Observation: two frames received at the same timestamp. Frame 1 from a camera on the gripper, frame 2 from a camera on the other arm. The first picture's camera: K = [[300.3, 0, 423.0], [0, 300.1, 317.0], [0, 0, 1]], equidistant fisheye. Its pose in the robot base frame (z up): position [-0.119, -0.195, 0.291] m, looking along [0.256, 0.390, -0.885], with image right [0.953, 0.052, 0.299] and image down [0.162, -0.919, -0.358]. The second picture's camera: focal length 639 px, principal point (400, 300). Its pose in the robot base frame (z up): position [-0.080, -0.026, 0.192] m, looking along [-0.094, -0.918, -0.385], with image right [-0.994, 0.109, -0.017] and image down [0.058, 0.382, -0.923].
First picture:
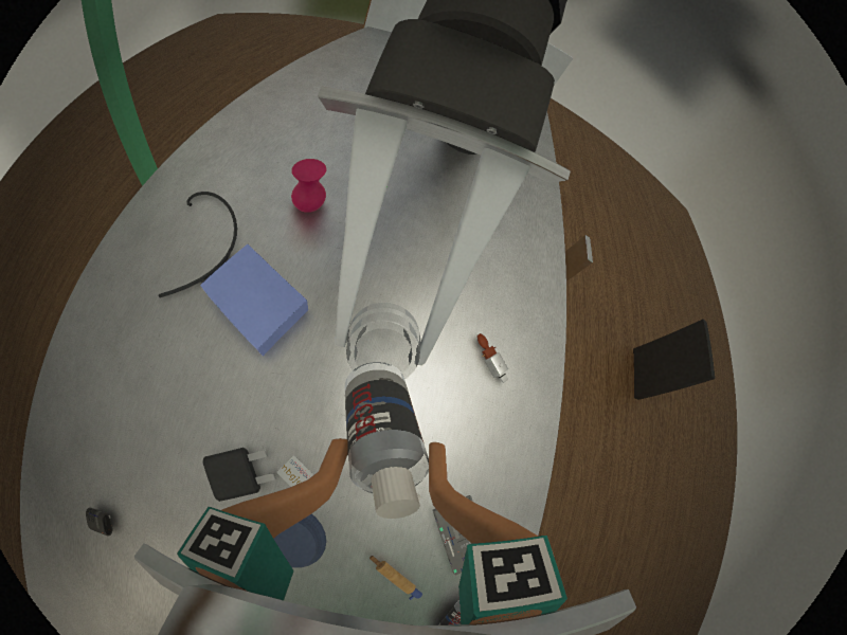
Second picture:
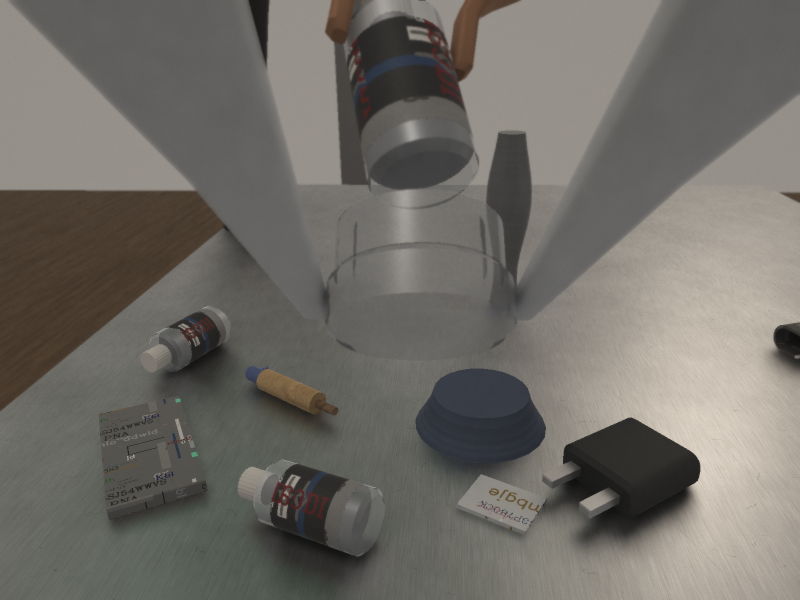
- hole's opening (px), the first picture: (383, 355)
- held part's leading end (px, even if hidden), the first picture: (374, 383)
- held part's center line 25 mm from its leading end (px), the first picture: (381, 425)
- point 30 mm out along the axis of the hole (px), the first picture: (381, 391)
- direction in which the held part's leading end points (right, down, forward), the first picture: [-0.23, -0.46, 0.86]
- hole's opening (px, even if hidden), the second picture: (419, 231)
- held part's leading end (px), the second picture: (425, 181)
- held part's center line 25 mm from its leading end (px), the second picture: (407, 100)
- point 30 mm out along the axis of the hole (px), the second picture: (417, 115)
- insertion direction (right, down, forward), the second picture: [0.00, 0.93, -0.36]
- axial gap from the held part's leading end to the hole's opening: 16.2 mm
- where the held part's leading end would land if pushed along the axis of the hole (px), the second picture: (426, 244)
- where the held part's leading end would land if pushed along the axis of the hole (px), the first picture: (376, 365)
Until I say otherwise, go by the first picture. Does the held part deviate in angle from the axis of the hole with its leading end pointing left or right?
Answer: left
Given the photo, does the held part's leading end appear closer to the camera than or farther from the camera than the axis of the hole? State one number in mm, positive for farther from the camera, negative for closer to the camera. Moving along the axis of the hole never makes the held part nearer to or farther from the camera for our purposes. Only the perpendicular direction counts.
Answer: 6.0
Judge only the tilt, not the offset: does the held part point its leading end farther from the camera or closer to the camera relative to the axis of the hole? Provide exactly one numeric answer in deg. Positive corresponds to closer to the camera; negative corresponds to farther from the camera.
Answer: 6
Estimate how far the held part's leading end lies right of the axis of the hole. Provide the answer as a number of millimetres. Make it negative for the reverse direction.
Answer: -2.9
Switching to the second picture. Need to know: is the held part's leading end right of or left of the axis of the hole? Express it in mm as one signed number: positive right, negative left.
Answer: 1.5
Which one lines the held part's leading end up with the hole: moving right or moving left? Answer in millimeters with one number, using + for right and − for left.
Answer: -1.5
